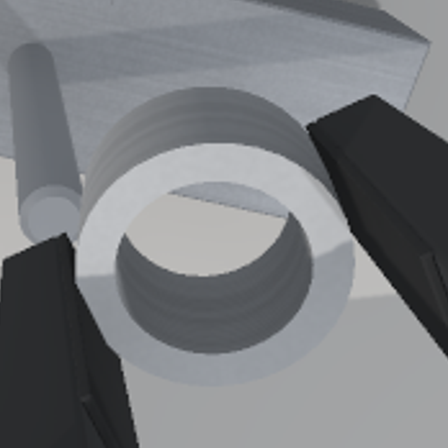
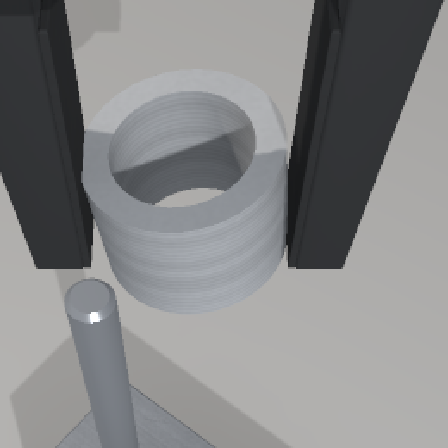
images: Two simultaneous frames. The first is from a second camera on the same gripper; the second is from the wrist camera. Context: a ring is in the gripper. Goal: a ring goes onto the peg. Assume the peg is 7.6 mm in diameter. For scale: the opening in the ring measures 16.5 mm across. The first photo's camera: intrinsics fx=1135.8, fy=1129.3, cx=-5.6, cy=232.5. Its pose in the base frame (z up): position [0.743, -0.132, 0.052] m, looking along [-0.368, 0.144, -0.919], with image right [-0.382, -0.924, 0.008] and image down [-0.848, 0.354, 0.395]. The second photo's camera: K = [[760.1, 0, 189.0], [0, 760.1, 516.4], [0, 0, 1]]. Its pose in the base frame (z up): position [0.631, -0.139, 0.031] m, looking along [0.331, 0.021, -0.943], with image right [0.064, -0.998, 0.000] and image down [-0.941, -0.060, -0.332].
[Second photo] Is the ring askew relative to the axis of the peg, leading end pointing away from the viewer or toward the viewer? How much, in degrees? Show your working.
Leading end at (196, 238)
10 mm back along its center line: (186, 180)
If it were straight, that would be at (197, 180)
The difference has a component of 1.8 px away from the viewer
At about 6.87 px/mm, that's 1.8 / 6.87 = 0.3 mm
Its back end leans asin(0.3 / 10) = 2° that way, so its leading end points toward the viewer
=> 2 deg toward
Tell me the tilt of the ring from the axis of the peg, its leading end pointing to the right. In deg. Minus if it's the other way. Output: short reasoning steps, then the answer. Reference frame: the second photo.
Leading end at (196, 238)
10 mm back along its center line: (186, 180)
If it were straight, that would be at (197, 180)
The difference has a component of 10.5 px to the left
At about 8.58 px/mm, that's 10.5 / 8.58 = 1.2 mm
Its back end leans asin(1.2 / 10) = 7° that way, so its leading end points to the right
=> 7
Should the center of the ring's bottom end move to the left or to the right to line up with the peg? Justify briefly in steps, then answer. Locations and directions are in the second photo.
Leading end at (196, 238), peg at (89, 296)
Gap along the axis ≈ 11.8 mm
Pushed straight on, it lands at (195, 294)
Its miss has a component of 106.1 px to the right
Scale that way ≈ 6.99 px/mm
Offset = 106.1 / 6.99 = 15.2 mm
=> left
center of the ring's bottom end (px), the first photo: (203, 200)
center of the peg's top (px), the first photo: (54, 220)
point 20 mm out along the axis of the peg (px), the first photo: (66, 304)
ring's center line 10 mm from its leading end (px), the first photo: (209, 246)
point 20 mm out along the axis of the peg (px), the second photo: (68, 194)
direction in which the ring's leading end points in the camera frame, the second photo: [0.12, 0.34, 0.93]
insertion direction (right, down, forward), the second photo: [0.00, 0.33, 0.94]
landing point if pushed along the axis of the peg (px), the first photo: (183, 159)
